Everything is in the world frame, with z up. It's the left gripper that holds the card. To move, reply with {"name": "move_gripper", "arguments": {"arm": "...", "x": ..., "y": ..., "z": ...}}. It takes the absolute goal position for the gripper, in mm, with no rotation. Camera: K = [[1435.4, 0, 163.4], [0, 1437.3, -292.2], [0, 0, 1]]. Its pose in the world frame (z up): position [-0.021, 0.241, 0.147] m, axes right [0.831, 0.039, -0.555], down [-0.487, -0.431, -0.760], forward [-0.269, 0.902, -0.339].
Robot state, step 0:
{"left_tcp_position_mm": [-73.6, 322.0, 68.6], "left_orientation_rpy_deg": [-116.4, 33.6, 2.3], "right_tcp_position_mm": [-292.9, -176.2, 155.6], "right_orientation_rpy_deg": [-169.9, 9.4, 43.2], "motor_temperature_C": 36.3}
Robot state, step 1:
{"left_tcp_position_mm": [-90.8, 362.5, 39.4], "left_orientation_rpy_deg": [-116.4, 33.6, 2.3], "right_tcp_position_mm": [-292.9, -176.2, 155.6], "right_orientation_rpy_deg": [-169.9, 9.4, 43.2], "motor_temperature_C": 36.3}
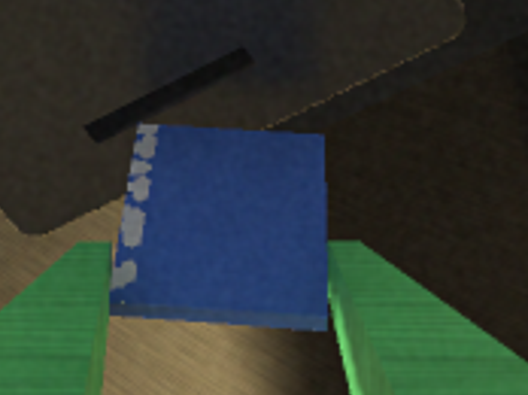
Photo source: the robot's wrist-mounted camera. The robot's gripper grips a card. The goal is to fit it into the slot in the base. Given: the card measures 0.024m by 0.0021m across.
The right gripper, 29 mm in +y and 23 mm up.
{"name": "move_gripper", "arguments": {"arm": "right", "x": -292.9, "y": -147.2, "z": 178.6}}

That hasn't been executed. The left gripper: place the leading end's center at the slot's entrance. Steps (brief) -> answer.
Now at [-90.8, 362.5, 39.4]
Move by [-5.8, 4.9, 6.2]
x: -90.8 - 5.8 = -96.6
y: 362.5 + 4.9 = 367.4
z: 39.4 + 6.2 = 45.6
=> {"name": "move_gripper", "arguments": {"arm": "left", "x": -96.6, "y": 367.4, "z": 45.6}}

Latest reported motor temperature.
36.3 C

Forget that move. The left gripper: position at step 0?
[-73.6, 322.0, 68.6]
